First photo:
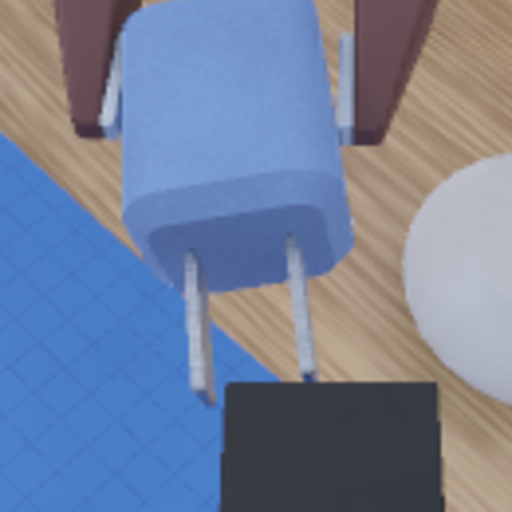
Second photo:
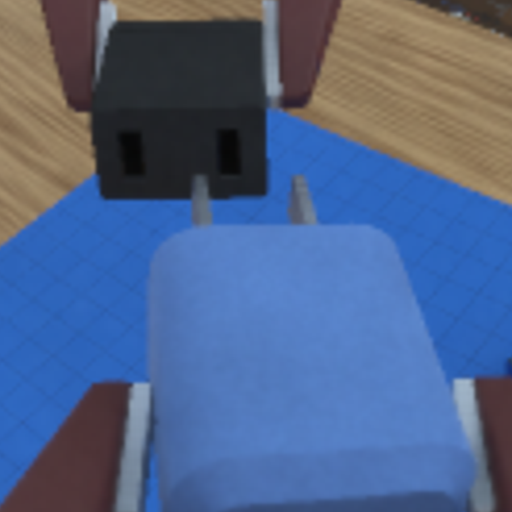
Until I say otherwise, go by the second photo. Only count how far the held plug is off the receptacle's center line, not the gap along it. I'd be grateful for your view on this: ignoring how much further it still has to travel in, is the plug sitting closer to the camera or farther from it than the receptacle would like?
farther
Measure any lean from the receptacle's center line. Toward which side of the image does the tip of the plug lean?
Left
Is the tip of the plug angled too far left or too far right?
Too far left
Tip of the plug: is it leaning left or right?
Left.
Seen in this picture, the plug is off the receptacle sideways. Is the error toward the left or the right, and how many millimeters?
Toward the right, 8.9 mm
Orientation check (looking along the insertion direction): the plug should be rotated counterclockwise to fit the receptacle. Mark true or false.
True
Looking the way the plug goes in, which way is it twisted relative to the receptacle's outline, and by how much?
Clockwise, 7°
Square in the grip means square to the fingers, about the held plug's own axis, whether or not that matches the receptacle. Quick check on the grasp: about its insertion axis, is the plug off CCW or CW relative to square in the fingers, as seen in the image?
CW
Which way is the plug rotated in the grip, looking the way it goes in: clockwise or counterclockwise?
clockwise
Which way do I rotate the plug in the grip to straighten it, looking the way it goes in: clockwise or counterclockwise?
counterclockwise
